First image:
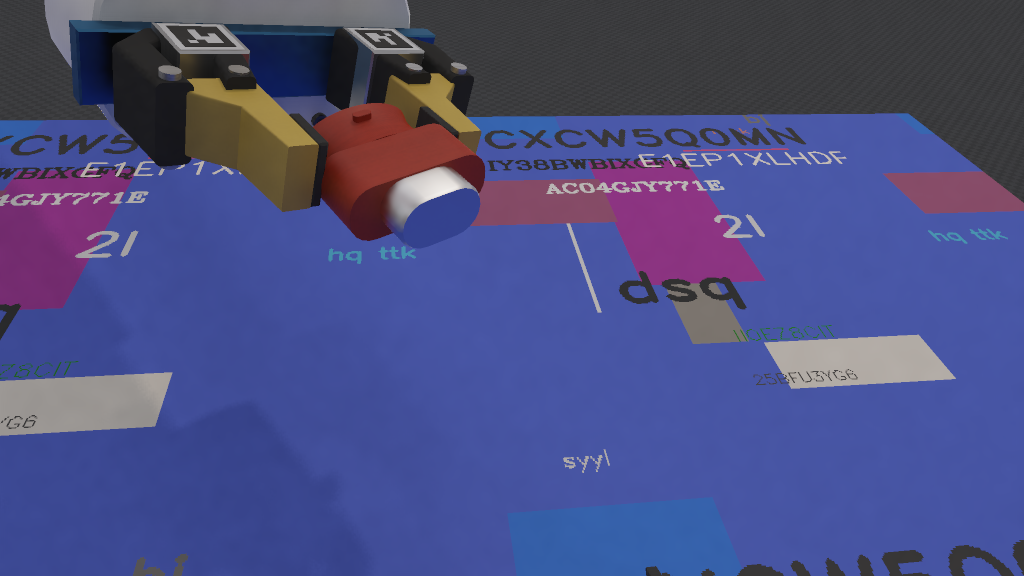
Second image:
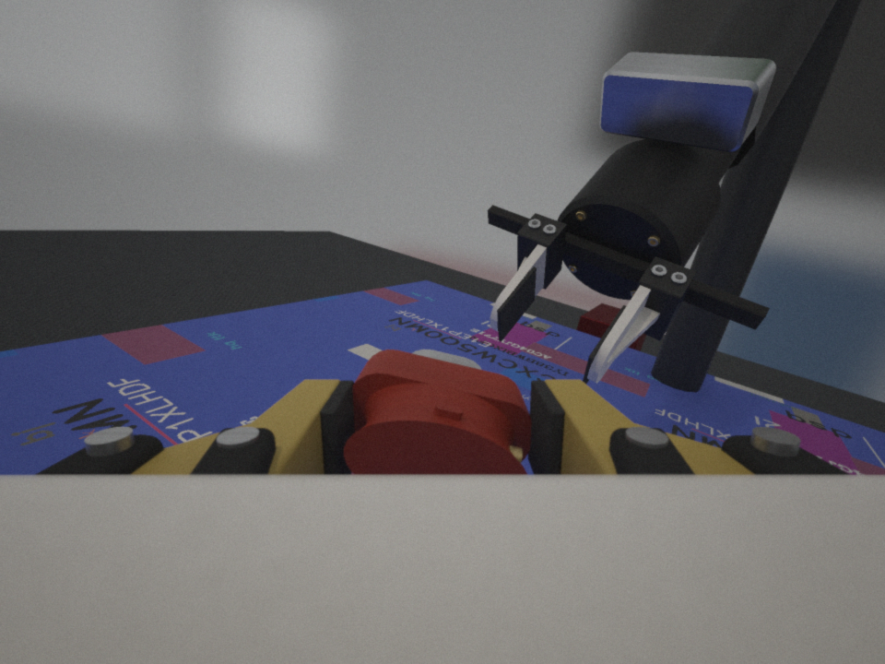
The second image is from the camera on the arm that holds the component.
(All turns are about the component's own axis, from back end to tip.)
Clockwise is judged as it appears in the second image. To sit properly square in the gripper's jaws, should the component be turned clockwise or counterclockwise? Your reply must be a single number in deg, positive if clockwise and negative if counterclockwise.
-13

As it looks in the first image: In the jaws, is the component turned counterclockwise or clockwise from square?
Counterclockwise
